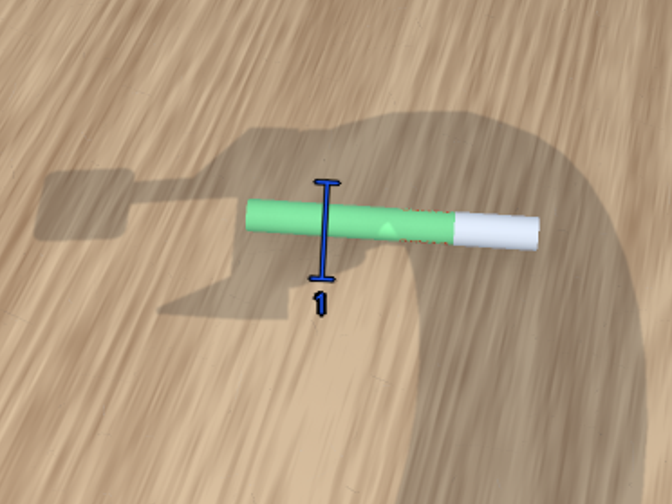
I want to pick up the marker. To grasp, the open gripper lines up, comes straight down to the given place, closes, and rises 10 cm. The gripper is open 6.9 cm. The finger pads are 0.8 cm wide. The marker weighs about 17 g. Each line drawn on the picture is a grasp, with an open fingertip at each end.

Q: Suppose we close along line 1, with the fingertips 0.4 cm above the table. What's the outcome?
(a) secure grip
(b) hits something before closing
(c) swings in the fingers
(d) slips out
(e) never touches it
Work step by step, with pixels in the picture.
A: Open fingertips: (321, 278) and (327, 182)
Way in: clear.
The fingers overlap it by 1.2 cm from their tips.
Width at the pads: 1.5 cm
Once gripped, the pads press on it head-on.
Weight: about 17 g
Center of mass: (392, 224), 3.3 cm horizontally from the middle of where it's gripped
The pads can hold that.
Answer: a
